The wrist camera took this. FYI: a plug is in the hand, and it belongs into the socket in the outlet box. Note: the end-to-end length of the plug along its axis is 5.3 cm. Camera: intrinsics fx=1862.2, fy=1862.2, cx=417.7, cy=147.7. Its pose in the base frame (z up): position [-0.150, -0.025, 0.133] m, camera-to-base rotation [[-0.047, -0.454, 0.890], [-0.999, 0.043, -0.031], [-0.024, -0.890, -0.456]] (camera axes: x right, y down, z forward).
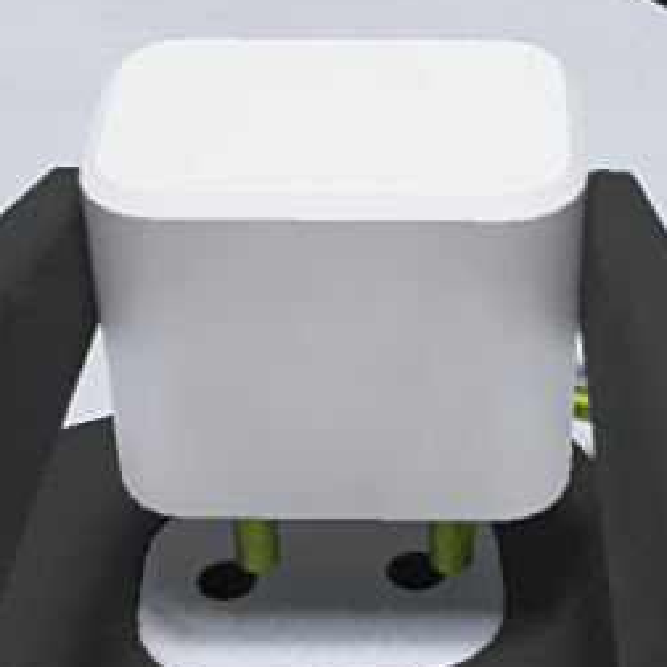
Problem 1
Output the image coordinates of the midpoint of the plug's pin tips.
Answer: [354, 559]

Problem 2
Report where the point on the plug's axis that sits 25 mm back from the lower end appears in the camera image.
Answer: [347, 370]

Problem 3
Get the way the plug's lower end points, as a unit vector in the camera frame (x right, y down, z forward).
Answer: [0.01, 0.81, 0.58]

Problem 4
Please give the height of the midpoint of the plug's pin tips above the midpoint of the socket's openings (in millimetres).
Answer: 4.0 mm

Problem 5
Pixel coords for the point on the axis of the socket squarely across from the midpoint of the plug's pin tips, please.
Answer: [320, 543]

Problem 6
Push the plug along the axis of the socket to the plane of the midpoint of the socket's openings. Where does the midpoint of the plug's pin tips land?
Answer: [356, 591]

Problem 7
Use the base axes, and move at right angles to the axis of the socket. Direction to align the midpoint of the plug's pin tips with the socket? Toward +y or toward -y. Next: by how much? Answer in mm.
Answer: +y, 3.4 mm

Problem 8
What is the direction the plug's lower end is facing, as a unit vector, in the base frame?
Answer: [0.15, 0.01, -0.99]

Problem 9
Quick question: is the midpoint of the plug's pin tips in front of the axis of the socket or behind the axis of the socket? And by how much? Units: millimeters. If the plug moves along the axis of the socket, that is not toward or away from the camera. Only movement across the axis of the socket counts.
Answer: in front, 2.8 mm

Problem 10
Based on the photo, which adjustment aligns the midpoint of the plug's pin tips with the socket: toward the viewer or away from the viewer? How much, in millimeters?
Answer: away, 2.8 mm

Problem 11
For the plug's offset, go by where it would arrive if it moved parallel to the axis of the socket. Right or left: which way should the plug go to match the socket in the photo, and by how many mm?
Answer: Left, 3.3 mm

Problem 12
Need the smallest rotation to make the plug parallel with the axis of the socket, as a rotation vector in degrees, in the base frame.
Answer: [-1, 9, 0]

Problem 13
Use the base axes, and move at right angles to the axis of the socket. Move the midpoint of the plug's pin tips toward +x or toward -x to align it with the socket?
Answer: +x

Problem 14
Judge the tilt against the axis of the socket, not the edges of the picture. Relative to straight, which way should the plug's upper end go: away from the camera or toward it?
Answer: Its upper end should go away from the camera.

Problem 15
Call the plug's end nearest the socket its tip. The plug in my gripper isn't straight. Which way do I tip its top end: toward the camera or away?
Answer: Away from the camera.
